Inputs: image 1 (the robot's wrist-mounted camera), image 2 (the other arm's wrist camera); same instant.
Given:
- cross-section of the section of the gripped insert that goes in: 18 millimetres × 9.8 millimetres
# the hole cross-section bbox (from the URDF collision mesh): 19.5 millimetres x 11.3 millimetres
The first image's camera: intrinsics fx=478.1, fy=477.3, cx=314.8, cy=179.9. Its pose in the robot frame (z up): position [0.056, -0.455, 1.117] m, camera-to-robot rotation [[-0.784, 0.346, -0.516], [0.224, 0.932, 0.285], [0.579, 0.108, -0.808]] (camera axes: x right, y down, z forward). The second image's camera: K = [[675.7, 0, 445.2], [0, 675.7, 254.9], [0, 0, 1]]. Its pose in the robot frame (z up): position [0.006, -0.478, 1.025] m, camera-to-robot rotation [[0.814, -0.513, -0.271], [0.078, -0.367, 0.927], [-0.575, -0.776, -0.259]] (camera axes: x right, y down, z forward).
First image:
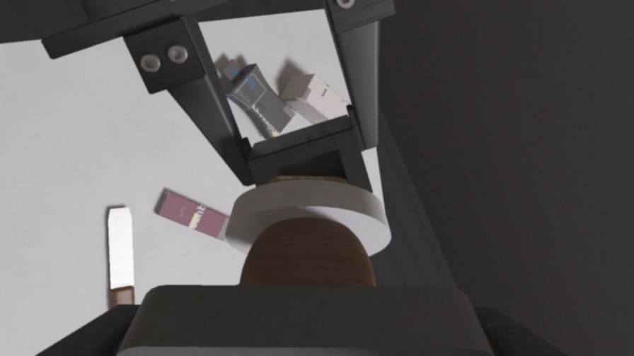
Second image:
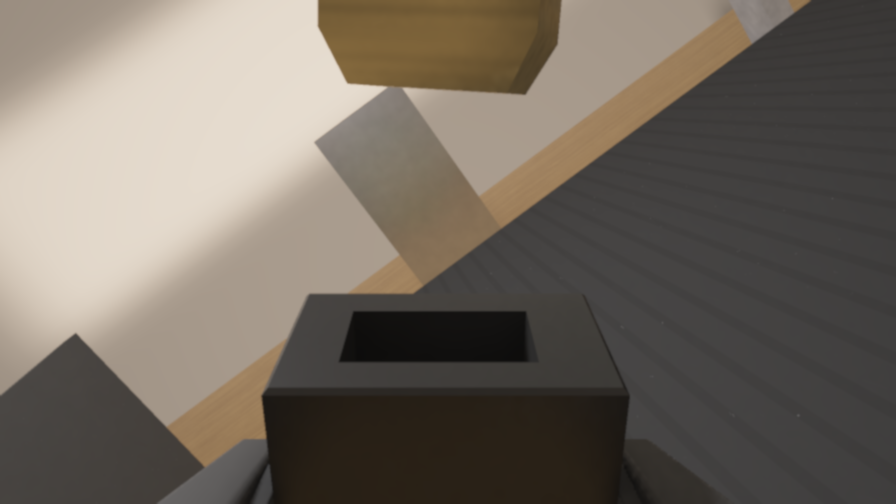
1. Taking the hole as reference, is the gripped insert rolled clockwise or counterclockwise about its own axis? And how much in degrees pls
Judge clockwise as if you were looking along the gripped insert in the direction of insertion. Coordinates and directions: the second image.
18° clockwise
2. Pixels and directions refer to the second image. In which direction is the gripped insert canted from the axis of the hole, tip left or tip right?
left
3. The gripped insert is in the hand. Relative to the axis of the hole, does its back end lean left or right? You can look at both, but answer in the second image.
right
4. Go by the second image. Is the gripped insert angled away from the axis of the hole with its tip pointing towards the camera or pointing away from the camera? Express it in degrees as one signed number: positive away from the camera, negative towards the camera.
-8
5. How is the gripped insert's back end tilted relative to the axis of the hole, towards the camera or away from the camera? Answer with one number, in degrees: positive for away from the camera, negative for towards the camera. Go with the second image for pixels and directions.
8
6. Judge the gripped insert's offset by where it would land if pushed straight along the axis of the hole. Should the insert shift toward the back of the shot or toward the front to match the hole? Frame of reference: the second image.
Toward the back
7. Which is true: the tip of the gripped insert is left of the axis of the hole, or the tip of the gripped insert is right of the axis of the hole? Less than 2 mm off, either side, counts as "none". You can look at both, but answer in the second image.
none
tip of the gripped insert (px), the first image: (308,189)
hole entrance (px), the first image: (312,176)
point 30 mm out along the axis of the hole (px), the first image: (314,210)
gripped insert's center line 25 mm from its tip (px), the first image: (308,246)
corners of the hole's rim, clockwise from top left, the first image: (275,168), (338,148), (348,183), (287,202)
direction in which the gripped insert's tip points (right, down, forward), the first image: [-0.01, -0.43, 0.90]
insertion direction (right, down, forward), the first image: [-0.02, -0.29, 0.96]
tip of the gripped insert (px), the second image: (438,89)
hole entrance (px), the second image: (439,334)
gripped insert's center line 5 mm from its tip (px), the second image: (442,28)
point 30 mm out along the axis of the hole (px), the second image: (438,34)
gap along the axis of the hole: 25.8 mm
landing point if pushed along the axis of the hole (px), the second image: (439,355)
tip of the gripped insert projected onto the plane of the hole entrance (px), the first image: (308,163)
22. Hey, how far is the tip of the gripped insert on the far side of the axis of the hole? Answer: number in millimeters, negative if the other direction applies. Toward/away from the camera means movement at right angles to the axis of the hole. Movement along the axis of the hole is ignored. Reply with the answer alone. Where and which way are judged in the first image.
-4.0
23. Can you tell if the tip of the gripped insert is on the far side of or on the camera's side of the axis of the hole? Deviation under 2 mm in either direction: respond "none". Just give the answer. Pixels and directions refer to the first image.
camera's side
